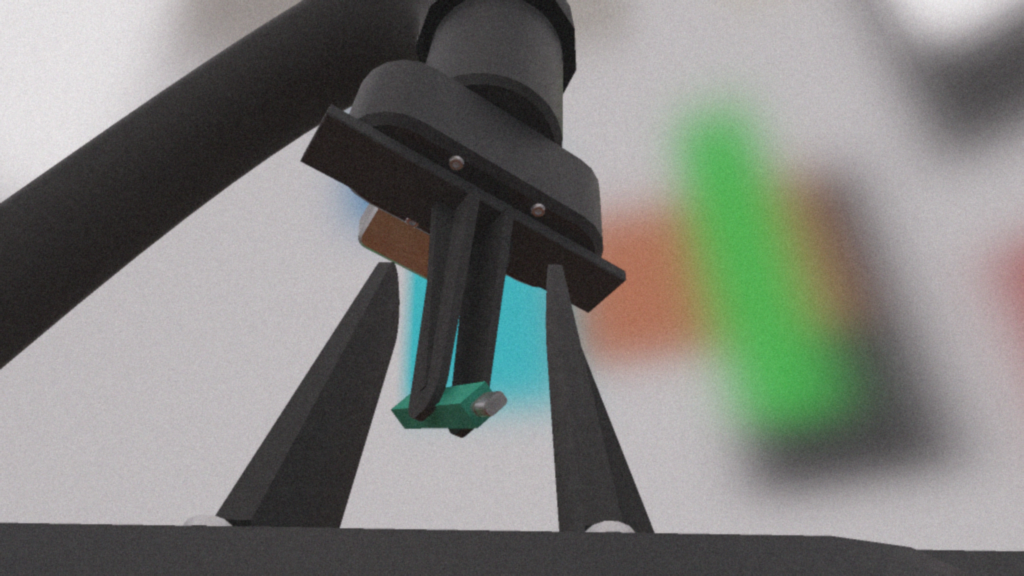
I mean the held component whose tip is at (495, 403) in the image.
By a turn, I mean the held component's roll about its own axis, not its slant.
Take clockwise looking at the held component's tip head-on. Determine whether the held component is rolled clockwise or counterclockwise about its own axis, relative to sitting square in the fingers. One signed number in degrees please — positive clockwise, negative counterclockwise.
31

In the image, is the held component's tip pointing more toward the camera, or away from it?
Toward

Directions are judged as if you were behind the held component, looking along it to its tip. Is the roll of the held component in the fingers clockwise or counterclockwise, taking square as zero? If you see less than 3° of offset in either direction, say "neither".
Counterclockwise
